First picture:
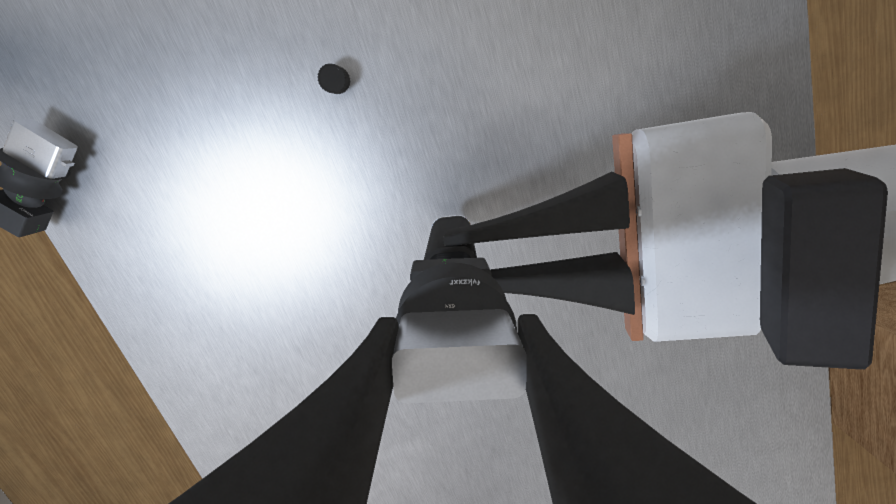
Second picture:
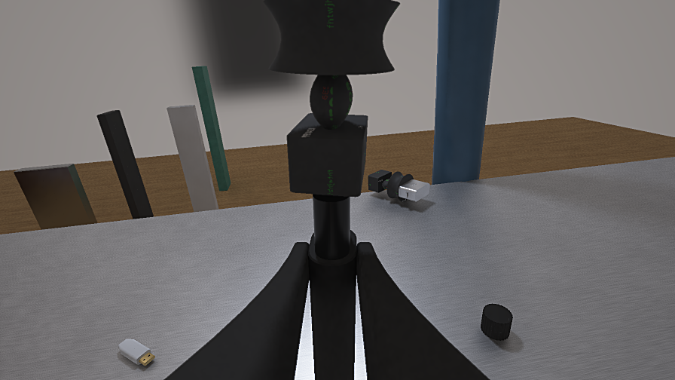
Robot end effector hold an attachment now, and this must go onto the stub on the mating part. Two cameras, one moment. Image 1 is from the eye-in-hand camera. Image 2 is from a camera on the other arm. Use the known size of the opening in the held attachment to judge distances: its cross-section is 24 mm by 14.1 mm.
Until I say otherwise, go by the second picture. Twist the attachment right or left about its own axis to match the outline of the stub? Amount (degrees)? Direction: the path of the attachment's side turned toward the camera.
5 degrees right

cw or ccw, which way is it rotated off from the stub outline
cw

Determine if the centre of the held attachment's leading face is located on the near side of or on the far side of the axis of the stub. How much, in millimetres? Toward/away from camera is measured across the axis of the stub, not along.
0 mm

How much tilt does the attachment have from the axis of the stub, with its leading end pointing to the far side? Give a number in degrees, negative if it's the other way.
3

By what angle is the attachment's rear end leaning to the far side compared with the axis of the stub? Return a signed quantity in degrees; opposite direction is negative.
-3
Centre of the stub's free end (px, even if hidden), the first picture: (449, 279)
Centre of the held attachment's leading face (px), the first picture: (449, 283)
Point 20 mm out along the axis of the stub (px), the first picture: (449, 294)
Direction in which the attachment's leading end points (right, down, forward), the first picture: [-0.03, -0.23, 0.97]
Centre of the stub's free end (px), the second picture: (332, 188)
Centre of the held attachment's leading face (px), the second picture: (331, 175)
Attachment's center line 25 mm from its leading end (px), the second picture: (331, 106)
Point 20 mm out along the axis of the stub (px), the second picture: (331, 136)
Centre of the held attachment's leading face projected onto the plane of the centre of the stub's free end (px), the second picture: (331, 188)
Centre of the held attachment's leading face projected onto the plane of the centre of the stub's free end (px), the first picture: (450, 279)
